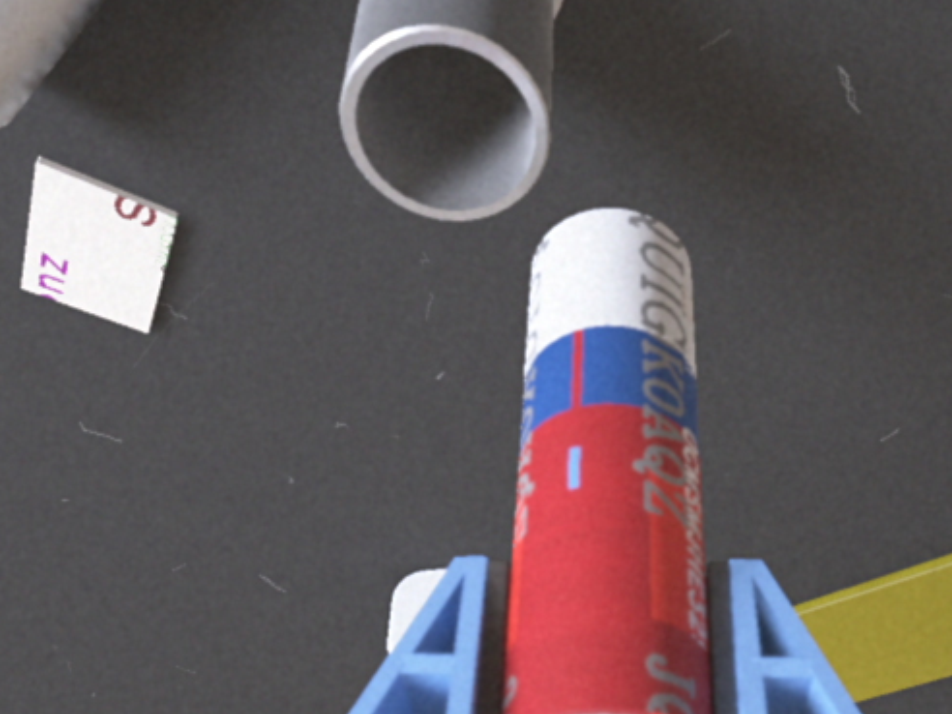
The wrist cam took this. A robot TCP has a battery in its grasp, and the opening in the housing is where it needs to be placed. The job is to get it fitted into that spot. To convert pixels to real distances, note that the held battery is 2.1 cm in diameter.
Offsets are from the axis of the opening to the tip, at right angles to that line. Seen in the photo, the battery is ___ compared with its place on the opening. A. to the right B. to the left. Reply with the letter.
A
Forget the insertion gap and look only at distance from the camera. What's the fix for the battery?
Move it toward the camera.
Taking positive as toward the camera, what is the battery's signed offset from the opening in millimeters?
-10.4 mm
